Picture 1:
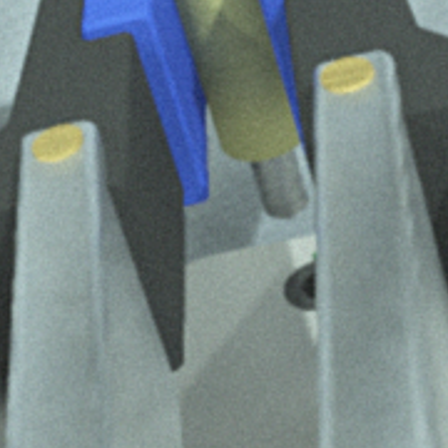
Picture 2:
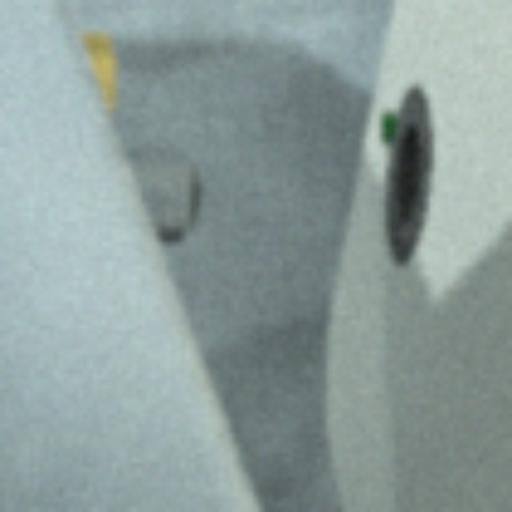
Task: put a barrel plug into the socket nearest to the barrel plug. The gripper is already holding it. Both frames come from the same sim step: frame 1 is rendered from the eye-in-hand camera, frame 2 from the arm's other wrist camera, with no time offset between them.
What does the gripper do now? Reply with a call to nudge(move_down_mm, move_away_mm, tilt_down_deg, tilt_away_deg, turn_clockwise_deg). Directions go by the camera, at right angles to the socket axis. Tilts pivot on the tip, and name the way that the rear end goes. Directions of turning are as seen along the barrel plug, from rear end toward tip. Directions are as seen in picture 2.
nudge(-2.5, 0.1, -4, 2, 0)
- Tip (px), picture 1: x=287, y=209
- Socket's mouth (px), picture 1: x=324, y=284
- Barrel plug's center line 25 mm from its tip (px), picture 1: x=234, y=30
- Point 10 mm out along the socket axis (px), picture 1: x=308, y=214
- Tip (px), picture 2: x=193, y=195
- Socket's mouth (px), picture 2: x=408, y=175
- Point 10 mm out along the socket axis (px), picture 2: x=234, y=155
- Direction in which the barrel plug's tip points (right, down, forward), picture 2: [1.00, 0.05, 0.02]
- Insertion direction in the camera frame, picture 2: [0.99, 0.11, -0.02]
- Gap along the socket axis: 12.1 mm
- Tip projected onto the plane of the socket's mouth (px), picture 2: x=405, y=218
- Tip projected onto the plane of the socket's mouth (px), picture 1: x=308, y=293
